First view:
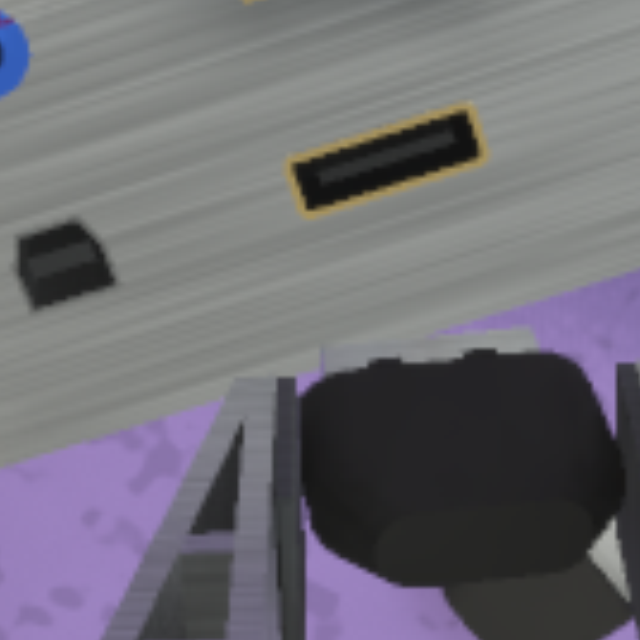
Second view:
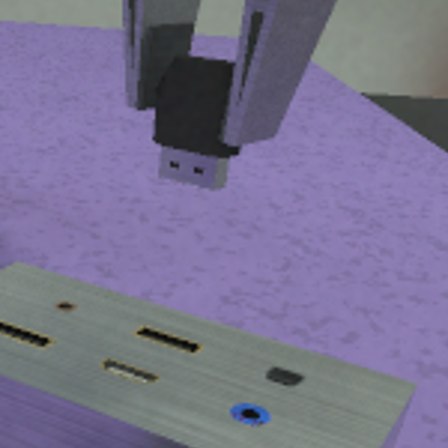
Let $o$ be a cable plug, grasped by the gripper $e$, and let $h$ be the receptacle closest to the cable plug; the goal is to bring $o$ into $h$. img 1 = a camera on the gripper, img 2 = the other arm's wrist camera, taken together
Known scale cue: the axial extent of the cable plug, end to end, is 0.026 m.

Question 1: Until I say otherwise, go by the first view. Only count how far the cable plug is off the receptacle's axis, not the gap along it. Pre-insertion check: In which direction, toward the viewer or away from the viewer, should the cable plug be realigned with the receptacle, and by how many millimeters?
Away from the viewer, 1.4 mm
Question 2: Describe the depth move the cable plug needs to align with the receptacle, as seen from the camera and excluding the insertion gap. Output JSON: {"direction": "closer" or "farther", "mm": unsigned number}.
{"direction": "farther", "mm": 1.4}
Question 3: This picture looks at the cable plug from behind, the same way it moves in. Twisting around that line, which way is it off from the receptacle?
Clockwise.
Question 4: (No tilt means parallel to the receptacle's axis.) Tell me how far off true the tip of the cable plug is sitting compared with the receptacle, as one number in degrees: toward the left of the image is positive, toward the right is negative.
3°
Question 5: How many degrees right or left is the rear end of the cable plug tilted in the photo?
3° right.
